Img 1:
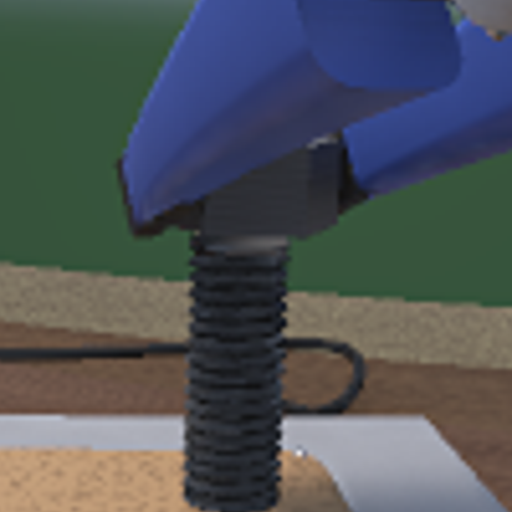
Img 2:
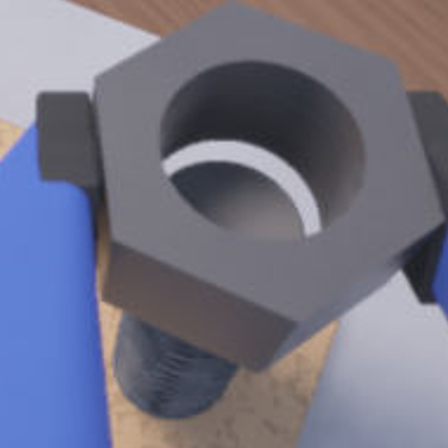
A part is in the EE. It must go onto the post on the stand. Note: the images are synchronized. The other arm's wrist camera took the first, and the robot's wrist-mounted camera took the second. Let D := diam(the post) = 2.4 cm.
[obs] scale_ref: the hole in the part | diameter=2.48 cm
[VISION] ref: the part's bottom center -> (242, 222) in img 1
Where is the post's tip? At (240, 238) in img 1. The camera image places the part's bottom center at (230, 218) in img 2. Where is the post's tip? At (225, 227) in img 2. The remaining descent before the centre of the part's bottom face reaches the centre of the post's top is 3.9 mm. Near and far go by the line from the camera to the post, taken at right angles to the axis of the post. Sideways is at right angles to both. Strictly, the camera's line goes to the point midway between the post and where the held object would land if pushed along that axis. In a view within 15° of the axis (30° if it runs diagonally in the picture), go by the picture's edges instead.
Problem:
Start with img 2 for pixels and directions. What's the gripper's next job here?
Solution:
It's lined up and straight, so push it straight on.
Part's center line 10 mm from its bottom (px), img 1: (244, 179)
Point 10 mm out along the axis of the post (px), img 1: (242, 195)
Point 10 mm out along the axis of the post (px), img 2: (238, 195)
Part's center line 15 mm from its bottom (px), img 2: (252, 166)
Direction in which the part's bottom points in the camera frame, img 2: [-0.01, 0.49, 0.87]
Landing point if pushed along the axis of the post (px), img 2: (225, 229)
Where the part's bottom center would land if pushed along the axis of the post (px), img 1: (241, 239)
